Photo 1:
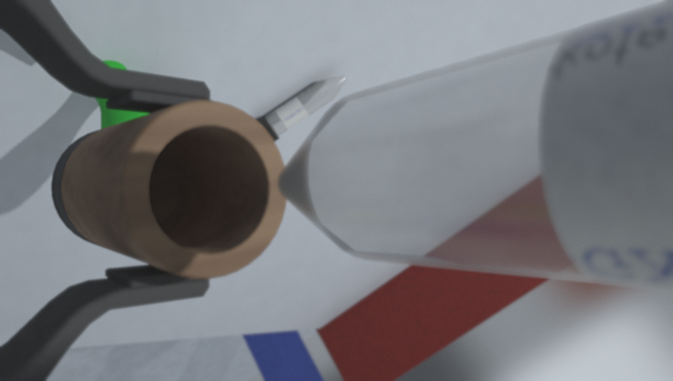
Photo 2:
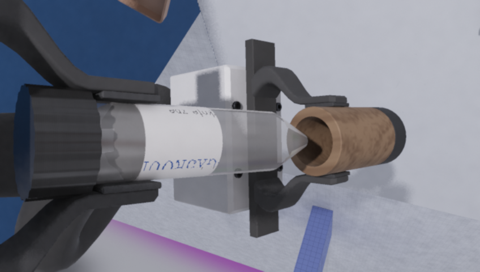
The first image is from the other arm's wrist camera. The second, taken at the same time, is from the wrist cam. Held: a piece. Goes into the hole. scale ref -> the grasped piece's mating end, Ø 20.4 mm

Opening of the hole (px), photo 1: (213, 189)
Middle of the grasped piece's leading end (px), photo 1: (292, 183)
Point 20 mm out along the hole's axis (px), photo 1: (280, 191)
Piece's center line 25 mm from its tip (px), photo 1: (416, 171)
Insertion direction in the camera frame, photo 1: [-0.62, -0.01, 0.78]
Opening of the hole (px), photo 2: (311, 141)
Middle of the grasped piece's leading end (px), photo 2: (302, 140)
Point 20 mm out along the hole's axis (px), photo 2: (278, 144)
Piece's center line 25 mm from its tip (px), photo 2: (253, 141)
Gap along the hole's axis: 13.3 mm
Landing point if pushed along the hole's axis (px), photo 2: (324, 139)
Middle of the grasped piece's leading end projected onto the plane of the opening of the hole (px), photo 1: (248, 183)
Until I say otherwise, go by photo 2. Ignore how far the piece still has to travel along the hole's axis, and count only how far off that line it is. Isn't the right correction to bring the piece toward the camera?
No
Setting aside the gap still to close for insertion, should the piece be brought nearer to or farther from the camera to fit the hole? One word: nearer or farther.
farther
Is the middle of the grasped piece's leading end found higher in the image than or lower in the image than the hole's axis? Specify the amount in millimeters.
Higher, 0.5 mm
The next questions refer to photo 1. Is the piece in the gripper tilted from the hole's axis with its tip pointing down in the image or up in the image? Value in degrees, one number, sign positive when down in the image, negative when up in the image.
3
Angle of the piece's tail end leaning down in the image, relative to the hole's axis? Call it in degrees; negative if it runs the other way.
-3
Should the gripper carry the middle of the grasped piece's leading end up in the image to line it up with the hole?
No
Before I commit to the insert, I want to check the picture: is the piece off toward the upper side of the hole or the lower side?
It's off toward the upper side in the picture.
